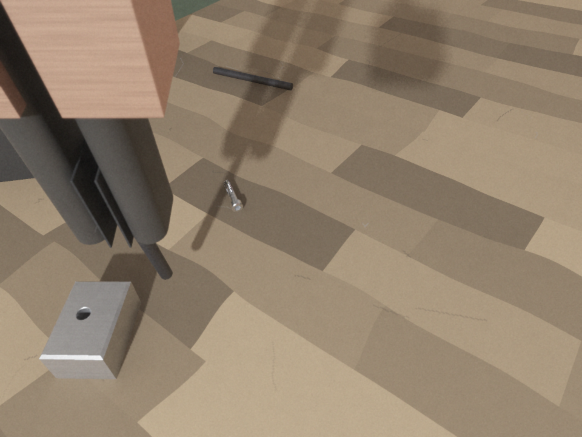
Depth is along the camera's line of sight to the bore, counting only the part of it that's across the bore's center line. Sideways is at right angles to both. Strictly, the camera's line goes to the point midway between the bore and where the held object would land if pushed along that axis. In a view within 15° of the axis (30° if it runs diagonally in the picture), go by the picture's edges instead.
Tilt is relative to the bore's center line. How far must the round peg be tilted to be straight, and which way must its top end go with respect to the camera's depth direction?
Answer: 16 degrees, top end away from the camera
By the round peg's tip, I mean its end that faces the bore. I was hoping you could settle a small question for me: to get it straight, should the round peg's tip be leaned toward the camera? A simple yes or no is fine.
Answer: Yes
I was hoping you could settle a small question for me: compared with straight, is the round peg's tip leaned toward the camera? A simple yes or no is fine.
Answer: No
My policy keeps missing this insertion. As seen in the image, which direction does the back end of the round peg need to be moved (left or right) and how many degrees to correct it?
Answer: Right, 7 degrees
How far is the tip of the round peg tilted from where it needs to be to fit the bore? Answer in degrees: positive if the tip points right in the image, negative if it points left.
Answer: +7°
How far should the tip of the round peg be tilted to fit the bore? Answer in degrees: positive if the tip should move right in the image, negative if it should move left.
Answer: -7°
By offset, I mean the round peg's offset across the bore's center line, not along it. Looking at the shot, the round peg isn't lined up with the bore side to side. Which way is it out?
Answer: Right
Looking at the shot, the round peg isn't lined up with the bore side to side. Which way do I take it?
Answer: Left
